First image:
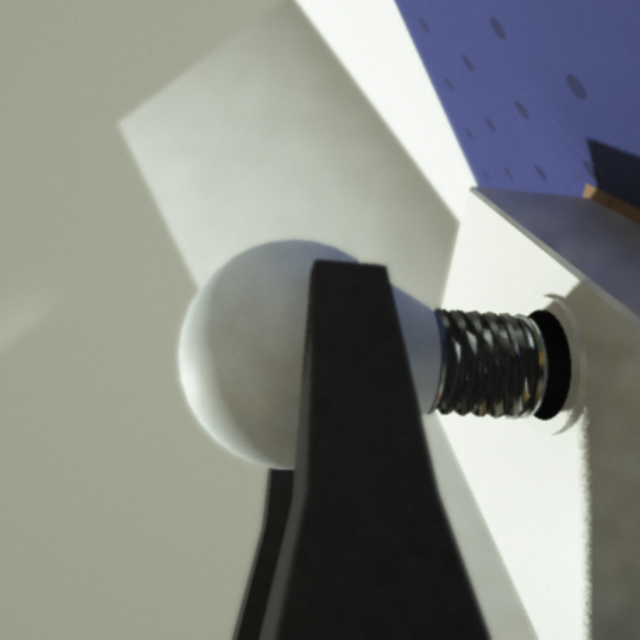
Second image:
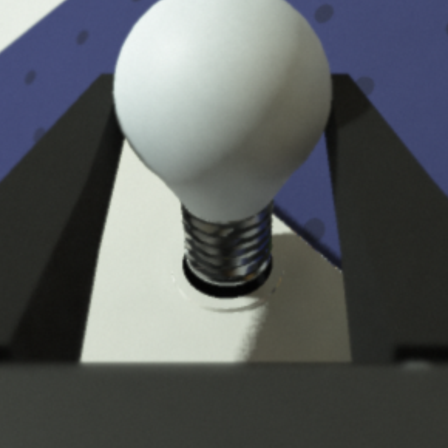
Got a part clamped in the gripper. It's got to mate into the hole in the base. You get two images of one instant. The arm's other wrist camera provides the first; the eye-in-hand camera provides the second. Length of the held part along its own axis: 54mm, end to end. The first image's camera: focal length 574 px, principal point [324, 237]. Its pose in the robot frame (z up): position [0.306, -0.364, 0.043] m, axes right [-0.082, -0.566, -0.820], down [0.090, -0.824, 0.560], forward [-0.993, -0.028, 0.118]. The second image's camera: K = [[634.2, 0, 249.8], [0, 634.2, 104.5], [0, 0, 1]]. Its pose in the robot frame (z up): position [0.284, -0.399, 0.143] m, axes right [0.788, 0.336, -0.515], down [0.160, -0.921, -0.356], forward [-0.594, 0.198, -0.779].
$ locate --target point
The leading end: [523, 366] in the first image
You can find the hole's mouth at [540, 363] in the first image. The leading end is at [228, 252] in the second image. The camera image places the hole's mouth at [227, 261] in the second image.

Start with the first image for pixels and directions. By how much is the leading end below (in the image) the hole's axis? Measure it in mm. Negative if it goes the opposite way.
0.6
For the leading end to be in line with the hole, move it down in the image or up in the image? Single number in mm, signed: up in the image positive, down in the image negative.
0.6
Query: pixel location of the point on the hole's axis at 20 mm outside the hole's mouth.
[423, 357]
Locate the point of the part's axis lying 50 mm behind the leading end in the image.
[210, 344]
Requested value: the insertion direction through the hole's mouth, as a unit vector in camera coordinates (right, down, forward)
[0.99, 0.08, 0.15]
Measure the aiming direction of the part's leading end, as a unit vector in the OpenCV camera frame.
[0.99, 0.10, 0.14]
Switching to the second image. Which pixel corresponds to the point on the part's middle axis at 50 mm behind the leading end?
[221, 19]
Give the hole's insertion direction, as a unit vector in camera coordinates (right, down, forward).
[0.00, 0.81, 0.58]
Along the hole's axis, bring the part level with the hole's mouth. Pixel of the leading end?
[229, 264]
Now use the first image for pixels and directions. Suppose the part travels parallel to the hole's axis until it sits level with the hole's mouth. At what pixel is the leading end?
[542, 367]
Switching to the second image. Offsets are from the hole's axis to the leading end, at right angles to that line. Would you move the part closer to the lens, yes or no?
No
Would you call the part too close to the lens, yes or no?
Yes
